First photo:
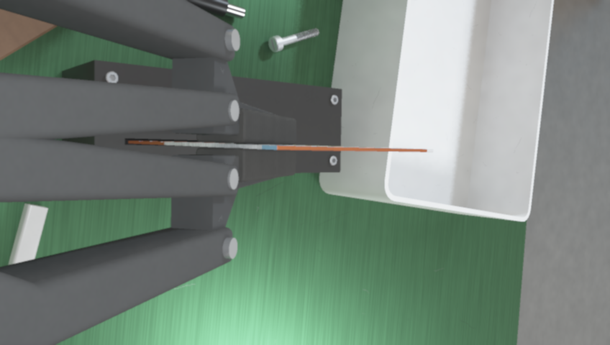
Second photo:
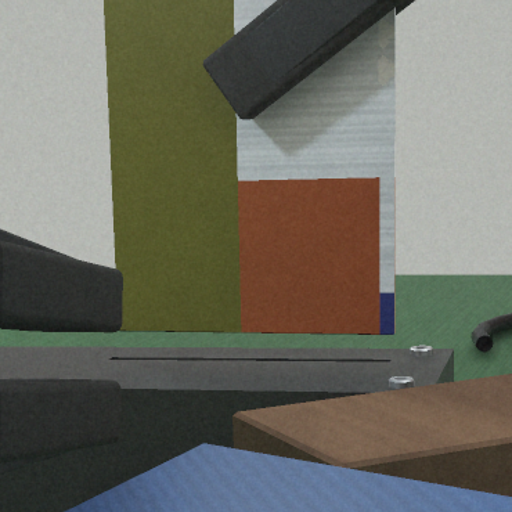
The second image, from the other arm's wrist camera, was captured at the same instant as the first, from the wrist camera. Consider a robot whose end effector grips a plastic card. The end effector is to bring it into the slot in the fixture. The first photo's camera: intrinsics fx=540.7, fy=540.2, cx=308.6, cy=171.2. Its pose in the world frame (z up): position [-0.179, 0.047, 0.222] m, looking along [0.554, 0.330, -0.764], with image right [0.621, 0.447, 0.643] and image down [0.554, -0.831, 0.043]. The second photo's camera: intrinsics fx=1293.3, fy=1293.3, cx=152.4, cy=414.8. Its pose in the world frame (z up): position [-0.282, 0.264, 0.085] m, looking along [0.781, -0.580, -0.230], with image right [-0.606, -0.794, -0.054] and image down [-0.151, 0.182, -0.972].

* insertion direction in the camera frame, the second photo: [0.05, 0.97, 0.23]
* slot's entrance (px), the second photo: [245, 359]
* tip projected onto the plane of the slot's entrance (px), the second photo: [252, 359]
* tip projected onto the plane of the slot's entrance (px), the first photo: [193, 143]
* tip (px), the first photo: [200, 143]
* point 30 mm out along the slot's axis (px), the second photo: [239, 201]
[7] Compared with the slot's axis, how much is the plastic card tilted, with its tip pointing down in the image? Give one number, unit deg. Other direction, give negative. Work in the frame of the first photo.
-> -1
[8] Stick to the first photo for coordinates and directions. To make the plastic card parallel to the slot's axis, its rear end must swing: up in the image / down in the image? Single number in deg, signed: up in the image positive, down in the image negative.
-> 1
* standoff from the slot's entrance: 5 mm
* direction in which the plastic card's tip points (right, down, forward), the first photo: [-0.63, -0.06, 0.77]
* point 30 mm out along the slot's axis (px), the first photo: [239, 143]
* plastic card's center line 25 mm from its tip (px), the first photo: [235, 144]
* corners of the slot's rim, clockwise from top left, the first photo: [125, 138], [256, 141], [256, 147], [125, 144]
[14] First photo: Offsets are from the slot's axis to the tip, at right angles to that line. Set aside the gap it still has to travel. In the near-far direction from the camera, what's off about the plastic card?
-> It's too near the camera.
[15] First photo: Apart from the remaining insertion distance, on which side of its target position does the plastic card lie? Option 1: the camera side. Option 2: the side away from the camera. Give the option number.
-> 1
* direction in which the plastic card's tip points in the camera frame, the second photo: [0.04, 0.97, 0.22]
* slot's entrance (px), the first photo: [196, 143]
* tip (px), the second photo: [252, 332]
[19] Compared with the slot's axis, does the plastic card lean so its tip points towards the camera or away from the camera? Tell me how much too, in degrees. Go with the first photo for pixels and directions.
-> away, 1°
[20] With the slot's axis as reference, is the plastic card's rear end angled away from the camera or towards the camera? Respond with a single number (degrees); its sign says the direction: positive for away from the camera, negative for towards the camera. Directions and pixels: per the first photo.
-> -1
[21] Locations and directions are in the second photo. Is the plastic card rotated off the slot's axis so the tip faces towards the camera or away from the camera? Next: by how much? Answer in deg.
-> towards, 1°
